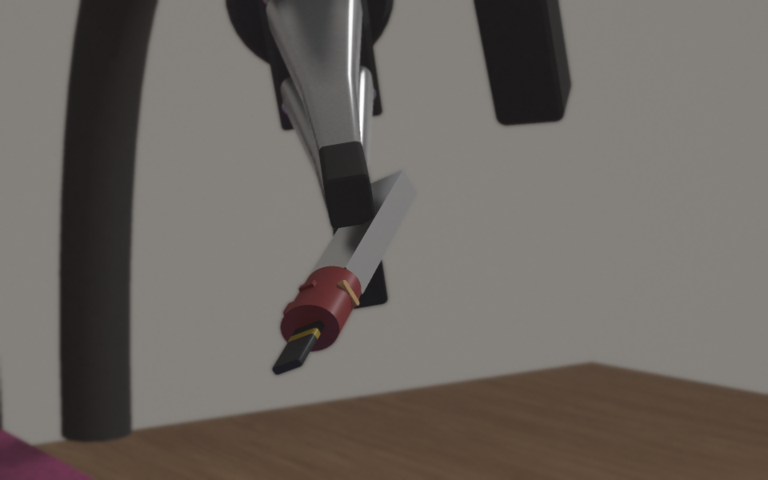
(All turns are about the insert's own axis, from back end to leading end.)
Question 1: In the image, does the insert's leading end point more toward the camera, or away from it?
Toward
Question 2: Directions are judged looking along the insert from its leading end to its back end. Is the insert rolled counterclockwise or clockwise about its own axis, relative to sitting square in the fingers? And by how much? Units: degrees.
Counterclockwise, 23 deg
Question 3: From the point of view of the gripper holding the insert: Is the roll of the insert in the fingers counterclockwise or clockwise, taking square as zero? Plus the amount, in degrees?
Clockwise, 23 deg
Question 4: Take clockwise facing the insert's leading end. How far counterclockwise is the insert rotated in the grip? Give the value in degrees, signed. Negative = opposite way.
+23
